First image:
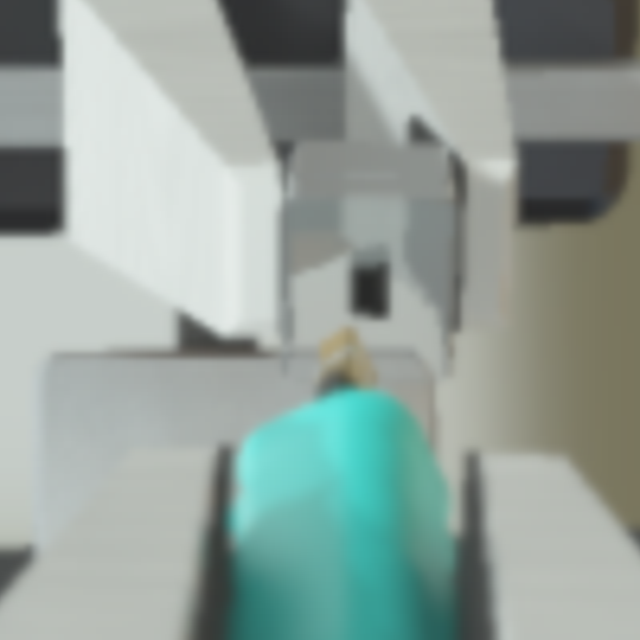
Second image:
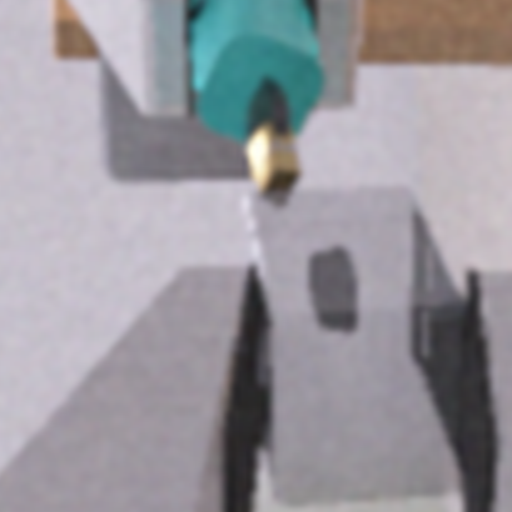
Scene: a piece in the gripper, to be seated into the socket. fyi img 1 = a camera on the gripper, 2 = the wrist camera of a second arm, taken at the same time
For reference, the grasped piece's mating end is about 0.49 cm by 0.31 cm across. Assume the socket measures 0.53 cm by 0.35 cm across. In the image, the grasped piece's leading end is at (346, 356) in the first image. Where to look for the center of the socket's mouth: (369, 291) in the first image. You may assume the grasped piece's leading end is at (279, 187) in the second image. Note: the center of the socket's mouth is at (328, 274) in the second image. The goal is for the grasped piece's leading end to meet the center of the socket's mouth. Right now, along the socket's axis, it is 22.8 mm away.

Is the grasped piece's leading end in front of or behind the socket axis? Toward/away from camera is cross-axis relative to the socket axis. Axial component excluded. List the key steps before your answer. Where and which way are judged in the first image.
Tip at (346, 356), socket at (369, 291)
Gap along the axis ≈ 22.8 mm
Pushed straight in, it lands at (349, 278)
Its miss has a component of 13.3 px toward the viewer
Scale that way ≈ 11.24 px/mm
Offset = 13.3 / 11.24 = 1.2 mm
=> in front
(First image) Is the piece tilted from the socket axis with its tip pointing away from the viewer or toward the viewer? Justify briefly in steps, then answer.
If it were straight, the piece would be seen about 17° from end-on
It's seen about 25° from end-on
Its rear end leans 25 - 17 = 8° away from the viewer, so its tip points toward the viewer
=> toward
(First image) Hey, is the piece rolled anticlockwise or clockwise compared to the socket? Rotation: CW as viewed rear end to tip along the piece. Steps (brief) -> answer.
Across its tip, its midline runs from (327, 364) to (365, 349)
Matched to the socket, that would run from (325, 356) to (367, 356)
So it's rolled about 25° anticlockwise
=> anticlockwise
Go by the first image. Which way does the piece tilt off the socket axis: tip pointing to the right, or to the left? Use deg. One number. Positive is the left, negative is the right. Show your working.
Tip at (346, 356)
30 mm back along its center line: (345, 558)
If it were straight, that would be at (341, 498)
The difference has a component of 4.2 px to the right
At about 15.88 px/mm, that's 4.2 / 15.88 = 0.3 mm
Its rear end leans asin(0.3 / 30) = 1° that way, so its tip points to the left
=> 1
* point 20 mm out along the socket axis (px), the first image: (369, 360)
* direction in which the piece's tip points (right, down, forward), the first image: [0.00, -0.47, 0.88]
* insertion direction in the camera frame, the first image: [0.01, -0.35, 0.94]
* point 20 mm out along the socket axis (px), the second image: (300, 186)
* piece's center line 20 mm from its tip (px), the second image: (261, 94)
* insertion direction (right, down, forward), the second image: [0.15, 0.44, -0.89]
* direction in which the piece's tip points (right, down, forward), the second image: [0.14, 0.56, -0.82]
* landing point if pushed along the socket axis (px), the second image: (308, 287)
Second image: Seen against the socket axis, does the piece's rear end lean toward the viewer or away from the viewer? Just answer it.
toward
